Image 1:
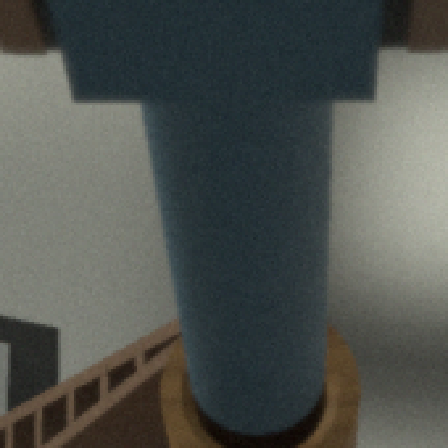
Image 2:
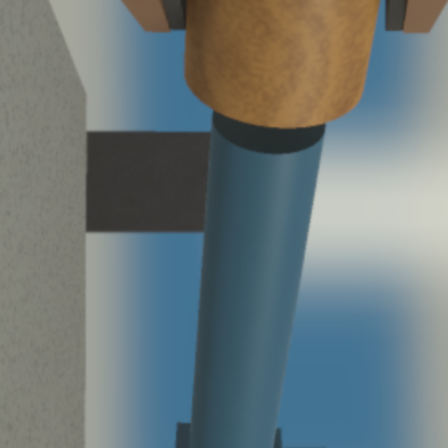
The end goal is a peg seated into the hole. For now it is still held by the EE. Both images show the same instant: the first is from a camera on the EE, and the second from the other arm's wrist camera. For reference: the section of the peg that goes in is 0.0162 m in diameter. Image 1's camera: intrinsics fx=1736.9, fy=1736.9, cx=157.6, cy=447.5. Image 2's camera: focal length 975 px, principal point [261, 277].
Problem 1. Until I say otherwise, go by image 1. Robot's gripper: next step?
It's lined up and straight, so slide it straight in.
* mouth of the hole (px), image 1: [260, 391]
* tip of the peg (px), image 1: [257, 370]
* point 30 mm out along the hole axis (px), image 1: [252, 293]
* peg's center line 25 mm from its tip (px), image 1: [250, 285]
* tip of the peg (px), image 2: [269, 120]
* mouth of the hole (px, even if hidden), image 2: [274, 76]
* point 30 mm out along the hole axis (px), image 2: [254, 242]
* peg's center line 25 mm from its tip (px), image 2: [253, 252]
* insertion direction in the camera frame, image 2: [0.09, -0.73, -0.68]
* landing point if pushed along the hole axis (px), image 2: [274, 76]
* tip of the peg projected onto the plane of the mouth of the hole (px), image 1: [258, 391]

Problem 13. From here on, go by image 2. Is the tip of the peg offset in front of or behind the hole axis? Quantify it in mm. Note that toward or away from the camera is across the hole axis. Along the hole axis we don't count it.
0.1 mm in front
